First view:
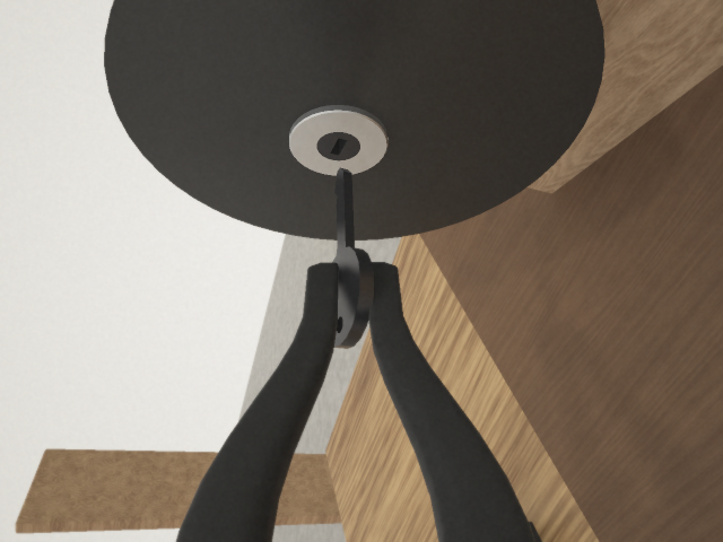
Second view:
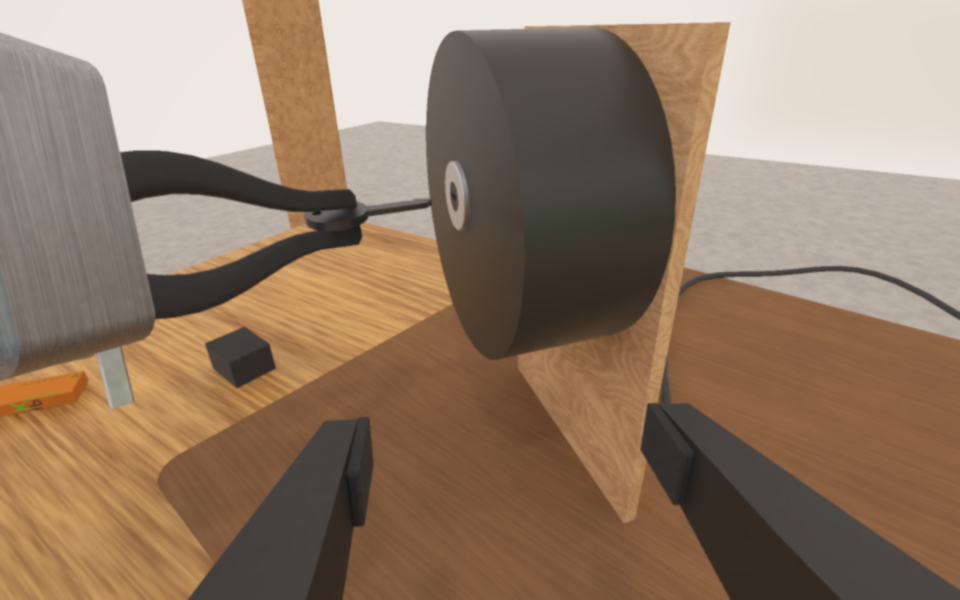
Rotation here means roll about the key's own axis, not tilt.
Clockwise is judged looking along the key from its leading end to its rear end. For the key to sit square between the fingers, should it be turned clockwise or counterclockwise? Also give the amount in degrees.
clockwise, 24 degrees
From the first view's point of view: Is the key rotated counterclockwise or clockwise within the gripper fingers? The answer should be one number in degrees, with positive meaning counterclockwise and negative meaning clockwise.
-24
